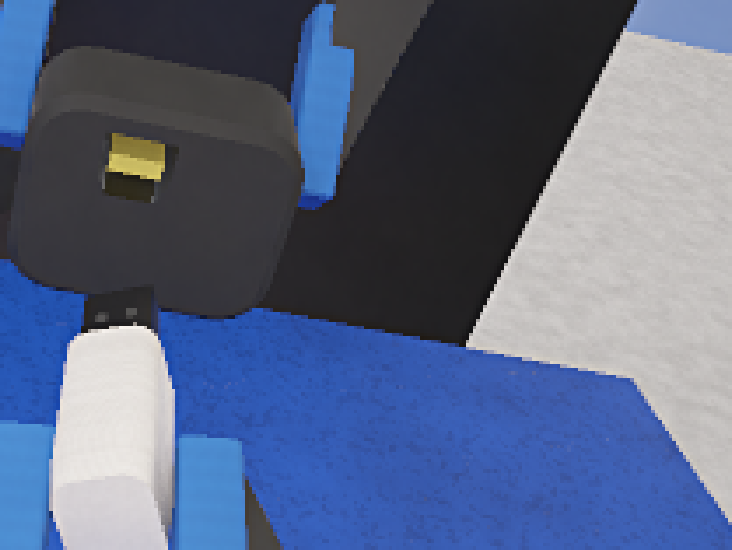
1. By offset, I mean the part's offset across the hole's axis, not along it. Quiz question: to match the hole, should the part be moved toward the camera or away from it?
Toward it

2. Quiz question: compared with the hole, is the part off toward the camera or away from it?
Away from it

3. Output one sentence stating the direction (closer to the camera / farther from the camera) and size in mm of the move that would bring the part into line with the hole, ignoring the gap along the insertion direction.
Move it 14.5 mm closer to the camera.

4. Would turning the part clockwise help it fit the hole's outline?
Yes.

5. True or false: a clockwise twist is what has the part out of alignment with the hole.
False

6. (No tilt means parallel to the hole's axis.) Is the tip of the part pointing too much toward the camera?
No

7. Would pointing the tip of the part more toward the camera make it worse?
No

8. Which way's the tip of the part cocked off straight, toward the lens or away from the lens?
Away
